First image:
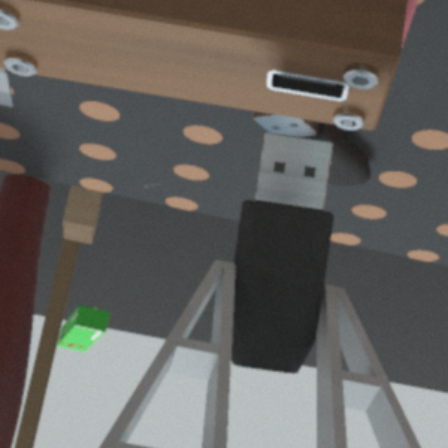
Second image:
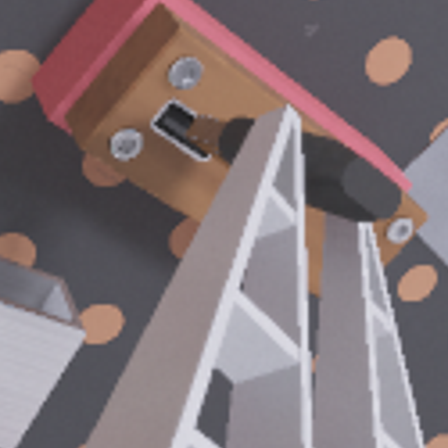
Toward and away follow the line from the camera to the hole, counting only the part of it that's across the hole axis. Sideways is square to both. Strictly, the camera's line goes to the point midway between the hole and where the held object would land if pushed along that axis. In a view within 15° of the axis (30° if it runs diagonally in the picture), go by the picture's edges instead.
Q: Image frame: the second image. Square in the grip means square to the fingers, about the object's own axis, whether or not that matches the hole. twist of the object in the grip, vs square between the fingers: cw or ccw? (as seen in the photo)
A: ccw
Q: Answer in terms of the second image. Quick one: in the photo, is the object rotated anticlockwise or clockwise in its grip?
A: It's rotated anticlockwise in its grip.
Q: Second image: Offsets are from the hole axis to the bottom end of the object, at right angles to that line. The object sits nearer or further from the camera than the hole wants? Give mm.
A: Nearer, 0.7 mm.
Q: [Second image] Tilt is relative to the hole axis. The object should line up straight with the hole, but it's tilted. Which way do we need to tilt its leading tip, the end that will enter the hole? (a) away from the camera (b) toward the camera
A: b
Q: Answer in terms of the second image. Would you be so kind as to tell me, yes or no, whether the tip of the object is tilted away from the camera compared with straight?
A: Yes
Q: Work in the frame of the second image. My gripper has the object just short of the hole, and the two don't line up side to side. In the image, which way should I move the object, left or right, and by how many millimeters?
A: Left, 2.5 mm
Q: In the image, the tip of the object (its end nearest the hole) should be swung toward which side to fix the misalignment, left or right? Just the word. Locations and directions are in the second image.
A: right
